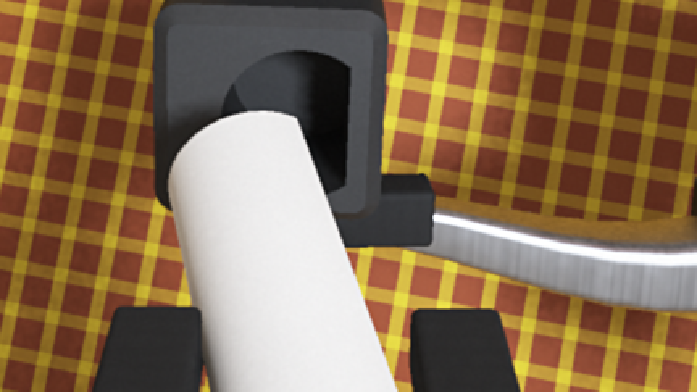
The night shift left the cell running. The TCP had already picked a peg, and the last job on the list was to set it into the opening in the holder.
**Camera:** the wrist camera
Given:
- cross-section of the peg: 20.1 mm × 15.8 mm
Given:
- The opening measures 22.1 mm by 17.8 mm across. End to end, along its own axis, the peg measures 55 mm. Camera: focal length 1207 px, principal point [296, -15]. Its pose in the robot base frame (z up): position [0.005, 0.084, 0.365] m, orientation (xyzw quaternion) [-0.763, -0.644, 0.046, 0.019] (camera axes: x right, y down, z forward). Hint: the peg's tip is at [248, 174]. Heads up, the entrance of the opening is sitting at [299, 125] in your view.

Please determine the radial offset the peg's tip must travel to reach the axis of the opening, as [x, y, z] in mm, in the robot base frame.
[1.9, 5.7, -0.5]

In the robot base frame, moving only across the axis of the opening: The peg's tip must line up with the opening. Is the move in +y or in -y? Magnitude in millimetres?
5.7 mm +y

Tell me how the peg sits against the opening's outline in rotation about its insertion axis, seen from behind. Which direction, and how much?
Counterclockwise, 2 degrees

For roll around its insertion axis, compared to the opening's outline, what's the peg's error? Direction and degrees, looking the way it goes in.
Counterclockwise 2°

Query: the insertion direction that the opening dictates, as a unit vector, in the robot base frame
[-0.36, 0.04, -0.93]

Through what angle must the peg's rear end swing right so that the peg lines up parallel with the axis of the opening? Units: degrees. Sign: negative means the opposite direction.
-16

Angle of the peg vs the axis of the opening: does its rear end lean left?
no

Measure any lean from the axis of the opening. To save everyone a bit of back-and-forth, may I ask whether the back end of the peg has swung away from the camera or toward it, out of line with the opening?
Away
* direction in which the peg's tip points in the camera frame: [-0.22, -0.51, 0.83]
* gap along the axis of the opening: 18.0 mm
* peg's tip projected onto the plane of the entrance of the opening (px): [256, 118]
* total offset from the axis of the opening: 6.0 mm
